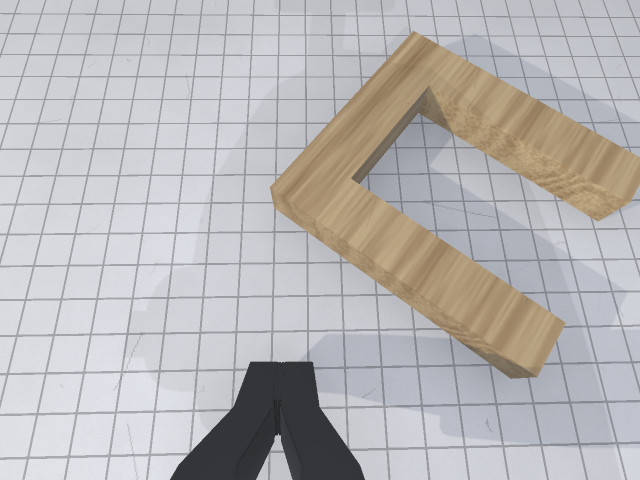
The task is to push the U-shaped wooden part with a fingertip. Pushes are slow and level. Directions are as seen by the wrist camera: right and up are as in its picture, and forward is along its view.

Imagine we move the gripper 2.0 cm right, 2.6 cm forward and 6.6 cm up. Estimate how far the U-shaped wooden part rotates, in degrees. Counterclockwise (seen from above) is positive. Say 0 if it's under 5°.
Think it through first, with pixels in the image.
The push goes from [281, 379] to [335, 199].
In the image, it goes mostly up.
The center of mass is at [437, 174].
The push's line passes left of the center of mass.
Pushing up, left of the center of mass, turns it clockwise.
Answer: -12
